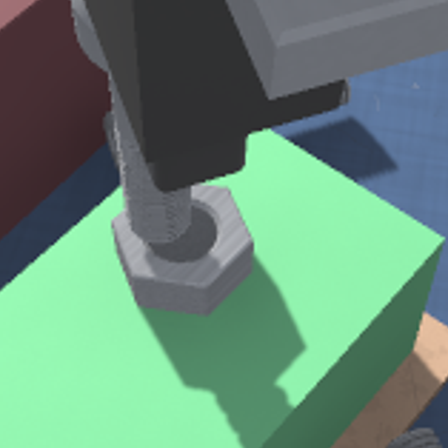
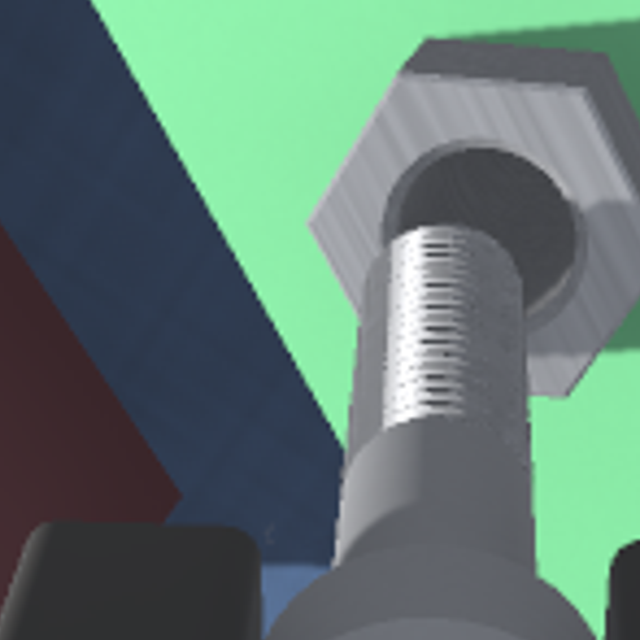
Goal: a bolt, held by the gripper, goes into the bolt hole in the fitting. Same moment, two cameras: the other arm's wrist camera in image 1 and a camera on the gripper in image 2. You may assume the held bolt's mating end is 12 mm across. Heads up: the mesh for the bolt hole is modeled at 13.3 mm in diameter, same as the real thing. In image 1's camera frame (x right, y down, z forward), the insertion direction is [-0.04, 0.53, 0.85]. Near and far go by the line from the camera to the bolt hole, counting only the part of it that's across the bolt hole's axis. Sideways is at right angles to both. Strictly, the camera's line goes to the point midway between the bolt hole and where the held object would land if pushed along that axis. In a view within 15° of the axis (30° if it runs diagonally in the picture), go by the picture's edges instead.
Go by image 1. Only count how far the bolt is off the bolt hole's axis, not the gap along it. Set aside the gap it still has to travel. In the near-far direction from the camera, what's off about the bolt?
It's too far from the camera.
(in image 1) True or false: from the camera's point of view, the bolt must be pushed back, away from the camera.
False
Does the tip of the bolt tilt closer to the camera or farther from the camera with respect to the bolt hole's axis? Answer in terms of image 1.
Farther
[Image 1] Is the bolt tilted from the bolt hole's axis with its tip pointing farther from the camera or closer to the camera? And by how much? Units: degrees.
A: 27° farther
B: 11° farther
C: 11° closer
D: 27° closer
B
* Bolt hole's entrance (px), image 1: [181, 229]
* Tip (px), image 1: [158, 216]
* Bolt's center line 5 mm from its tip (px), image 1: [158, 203]
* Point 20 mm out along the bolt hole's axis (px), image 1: [175, 158]
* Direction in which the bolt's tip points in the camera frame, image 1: [-0.10, 0.36, 0.93]
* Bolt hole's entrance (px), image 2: [483, 241]
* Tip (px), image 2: [443, 298]
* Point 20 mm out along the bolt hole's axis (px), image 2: [426, 339]
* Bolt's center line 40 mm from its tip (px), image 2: [435, 555]
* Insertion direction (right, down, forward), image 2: [0.20, -0.50, 0.84]
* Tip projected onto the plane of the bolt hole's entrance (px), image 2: [451, 285]
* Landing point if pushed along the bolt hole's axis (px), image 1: [159, 225]
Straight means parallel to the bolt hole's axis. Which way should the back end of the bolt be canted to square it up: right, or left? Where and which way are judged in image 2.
It should be canted left.
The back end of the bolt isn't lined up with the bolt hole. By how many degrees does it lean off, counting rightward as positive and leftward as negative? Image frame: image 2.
+10°
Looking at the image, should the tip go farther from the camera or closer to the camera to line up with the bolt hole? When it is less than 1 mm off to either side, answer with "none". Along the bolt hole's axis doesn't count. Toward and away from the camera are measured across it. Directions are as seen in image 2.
Closer
